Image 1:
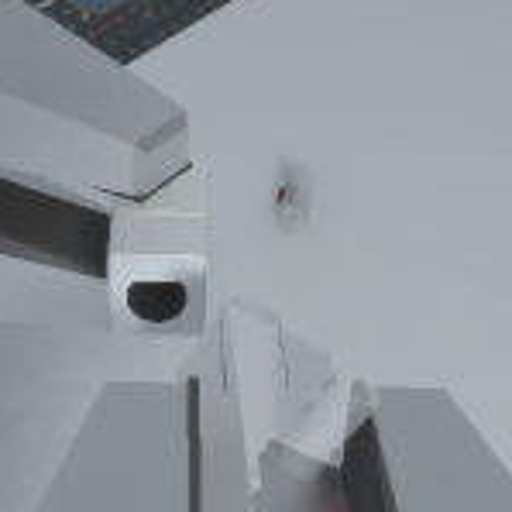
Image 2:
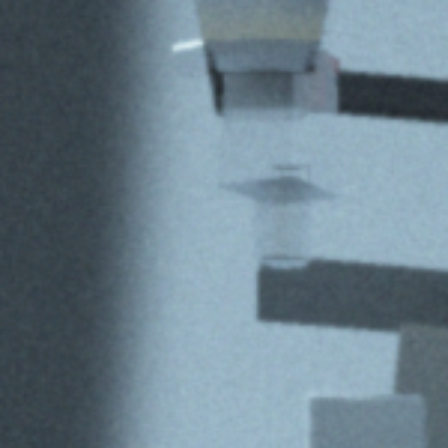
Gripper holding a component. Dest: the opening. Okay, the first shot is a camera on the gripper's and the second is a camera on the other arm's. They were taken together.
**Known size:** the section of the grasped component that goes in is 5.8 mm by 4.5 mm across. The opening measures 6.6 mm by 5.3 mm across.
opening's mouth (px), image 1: (156, 297)
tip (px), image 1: (247, 313)
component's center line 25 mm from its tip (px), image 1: (269, 497)
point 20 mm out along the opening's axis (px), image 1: (153, 418)
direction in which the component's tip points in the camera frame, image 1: [-0.02, -0.68, 0.73]
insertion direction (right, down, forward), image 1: [0.01, -0.68, 0.74]
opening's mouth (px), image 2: (362, 394)
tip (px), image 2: (280, 264)
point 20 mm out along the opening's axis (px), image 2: (362, 183)
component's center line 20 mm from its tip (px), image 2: (282, 78)
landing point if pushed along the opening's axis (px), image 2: (280, 394)
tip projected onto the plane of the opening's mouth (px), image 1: (242, 239)
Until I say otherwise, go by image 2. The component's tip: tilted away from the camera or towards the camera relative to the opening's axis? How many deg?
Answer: towards, 2°
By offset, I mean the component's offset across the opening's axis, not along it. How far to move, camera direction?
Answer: 8 mm toward the camera.
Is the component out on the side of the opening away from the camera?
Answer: Yes
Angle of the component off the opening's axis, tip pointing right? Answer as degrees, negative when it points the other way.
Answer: 0
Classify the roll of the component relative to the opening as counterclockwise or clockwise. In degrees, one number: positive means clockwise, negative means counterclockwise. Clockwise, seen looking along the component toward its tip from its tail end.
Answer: 30
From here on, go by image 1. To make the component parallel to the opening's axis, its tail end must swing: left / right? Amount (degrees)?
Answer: left, 2°
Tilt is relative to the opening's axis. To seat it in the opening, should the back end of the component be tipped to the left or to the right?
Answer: left
